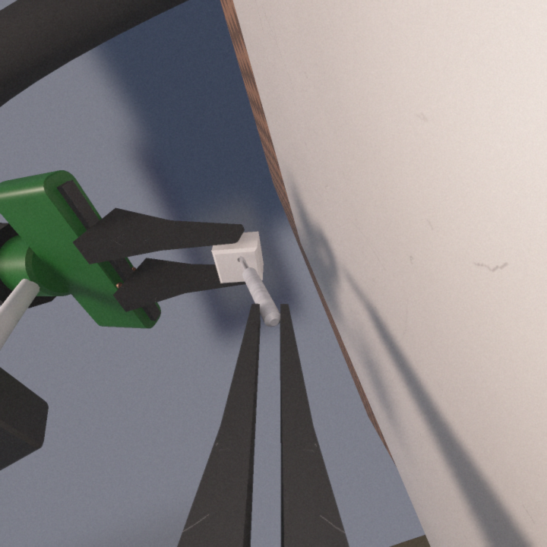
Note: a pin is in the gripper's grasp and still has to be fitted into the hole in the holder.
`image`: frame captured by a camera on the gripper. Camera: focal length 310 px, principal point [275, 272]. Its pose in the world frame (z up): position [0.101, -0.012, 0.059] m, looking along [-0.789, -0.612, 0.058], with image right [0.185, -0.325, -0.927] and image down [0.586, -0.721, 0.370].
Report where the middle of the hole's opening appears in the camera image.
[240, 259]
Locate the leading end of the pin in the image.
[240, 256]
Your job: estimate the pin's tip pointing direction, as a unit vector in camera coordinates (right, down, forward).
[-0.32, -0.48, 0.82]
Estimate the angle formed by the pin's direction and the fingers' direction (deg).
22°
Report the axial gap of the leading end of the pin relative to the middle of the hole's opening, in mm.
0.2 mm
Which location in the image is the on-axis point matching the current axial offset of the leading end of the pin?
[240, 260]
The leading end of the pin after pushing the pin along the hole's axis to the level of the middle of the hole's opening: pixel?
[240, 255]
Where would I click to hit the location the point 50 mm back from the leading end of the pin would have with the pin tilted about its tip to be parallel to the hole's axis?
[231, 318]
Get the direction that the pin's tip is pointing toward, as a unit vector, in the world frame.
[-0.98, -0.06, 0.16]
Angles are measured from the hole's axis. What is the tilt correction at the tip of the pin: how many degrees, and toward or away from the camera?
14° toward the camera
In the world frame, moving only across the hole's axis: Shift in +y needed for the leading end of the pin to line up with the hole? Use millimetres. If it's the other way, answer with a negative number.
-2.9
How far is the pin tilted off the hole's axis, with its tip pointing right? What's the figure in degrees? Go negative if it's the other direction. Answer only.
-16
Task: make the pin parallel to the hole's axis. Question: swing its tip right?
yes
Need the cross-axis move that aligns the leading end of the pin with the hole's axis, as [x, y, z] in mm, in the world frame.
[-0.2, -2.9, 1.2]
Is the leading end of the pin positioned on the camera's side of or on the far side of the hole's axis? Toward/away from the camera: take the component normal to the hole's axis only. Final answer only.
camera's side
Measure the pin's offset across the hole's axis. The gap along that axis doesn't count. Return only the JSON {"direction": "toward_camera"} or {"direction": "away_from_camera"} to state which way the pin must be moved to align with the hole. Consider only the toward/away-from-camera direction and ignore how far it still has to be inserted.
{"direction": "away_from_camera"}
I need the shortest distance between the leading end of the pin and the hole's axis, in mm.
3.1 mm
